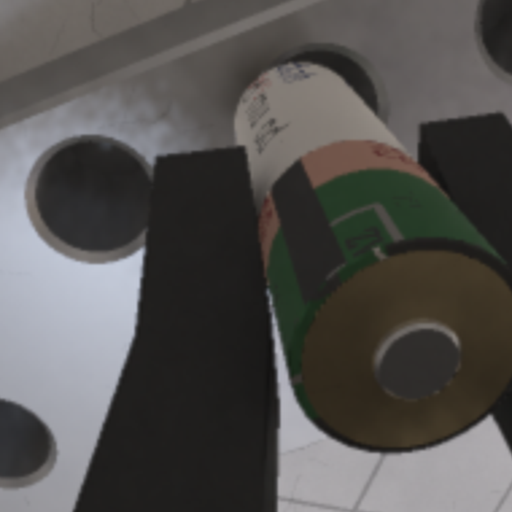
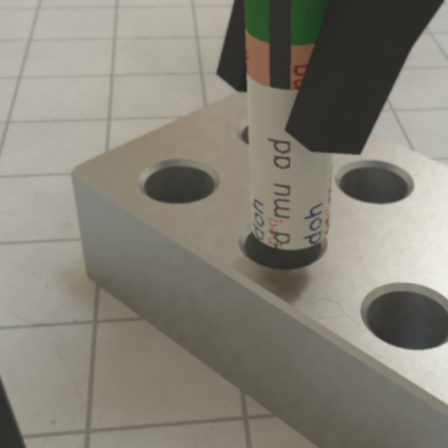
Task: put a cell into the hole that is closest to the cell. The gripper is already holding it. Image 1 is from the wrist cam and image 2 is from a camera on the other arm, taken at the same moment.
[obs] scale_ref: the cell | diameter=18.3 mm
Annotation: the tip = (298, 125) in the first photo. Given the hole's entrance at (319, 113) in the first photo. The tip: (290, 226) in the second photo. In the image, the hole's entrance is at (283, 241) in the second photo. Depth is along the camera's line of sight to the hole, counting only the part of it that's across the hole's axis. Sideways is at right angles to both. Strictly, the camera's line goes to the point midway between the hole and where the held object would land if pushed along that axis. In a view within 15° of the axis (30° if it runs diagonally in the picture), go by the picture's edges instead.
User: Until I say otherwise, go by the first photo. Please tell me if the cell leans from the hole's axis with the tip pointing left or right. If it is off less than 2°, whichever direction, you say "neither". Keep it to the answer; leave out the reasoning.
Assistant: neither
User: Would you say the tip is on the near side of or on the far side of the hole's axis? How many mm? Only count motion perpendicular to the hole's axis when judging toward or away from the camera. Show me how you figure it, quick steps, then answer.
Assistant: The first photo: tip at (298, 125), hole at (319, 113)
The second photo: tip at (290, 226), hole at (283, 241)
Let g be the gap along the axis, d the offset away from the first photo's camera, and s the offset to the right in the first photo
s ≈ -3.6 mm
In the first photo it looks 0.2 mm out along the axis: 0.31 g + 0.95 d + 0.04 s = 0.2
In the second photo it looks 3.5 mm out along the axis: 0.79 g + 0.49 d + 0.37 s = 3.5
Solving: g = 7.4 mm, d = -2.0 mm
So: near side, 2.0 mm
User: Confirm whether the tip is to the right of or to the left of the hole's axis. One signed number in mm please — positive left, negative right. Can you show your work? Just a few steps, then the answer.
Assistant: Tip at (298, 125), hole at (319, 113)
Gap along the axis ≈ 7.4 mm
Pushed straight in, it lands at (292, 110)
Its miss has a component of 23.5 px left
Scale that way ≈ 6.61 px/mm
Offset = 23.5 / 6.61 = 3.6 mm
So: +3.6
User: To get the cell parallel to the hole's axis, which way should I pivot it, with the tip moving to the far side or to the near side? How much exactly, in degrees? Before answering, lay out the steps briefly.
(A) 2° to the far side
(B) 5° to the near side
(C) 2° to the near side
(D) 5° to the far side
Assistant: Tip at (298, 125)
50 mm back along its center line: (372, 270)
If it were straight, that would be at (365, 290)
The difference has a component of 14.6 px to the near side
At about 9.77 px/mm, that's 14.6 / 9.77 = 1.5 mm
Its tail end leans asin(1.5 / 50) = 2° that way, so its tip points to the far side
So: C
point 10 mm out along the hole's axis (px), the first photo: (329, 132)
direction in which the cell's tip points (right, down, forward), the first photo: [-0.07, -0.17, 0.98]
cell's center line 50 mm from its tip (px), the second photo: (292, 21)
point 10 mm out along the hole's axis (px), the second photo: (284, 207)
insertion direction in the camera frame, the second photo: [-0.04, 0.78, 0.62]
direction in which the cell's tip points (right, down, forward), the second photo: [-0.01, 0.78, 0.63]
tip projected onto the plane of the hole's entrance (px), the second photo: (289, 251)
